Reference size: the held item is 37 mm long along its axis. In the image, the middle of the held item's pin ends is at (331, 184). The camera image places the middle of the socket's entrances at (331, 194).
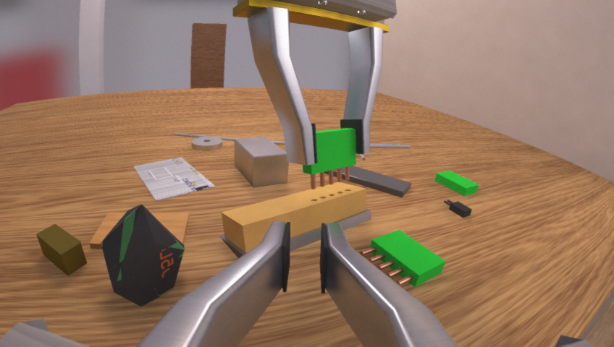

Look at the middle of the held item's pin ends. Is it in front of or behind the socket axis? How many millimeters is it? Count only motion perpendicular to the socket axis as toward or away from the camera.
Hard to tell from this view: somewhere between 2.0 mm in front and 8.0 mm behind. I'd look again from closer, or from another side.
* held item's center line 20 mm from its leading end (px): (330, 155)
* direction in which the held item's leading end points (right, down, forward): [0.04, 0.97, 0.22]
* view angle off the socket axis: 73°
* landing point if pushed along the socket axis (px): (331, 194)
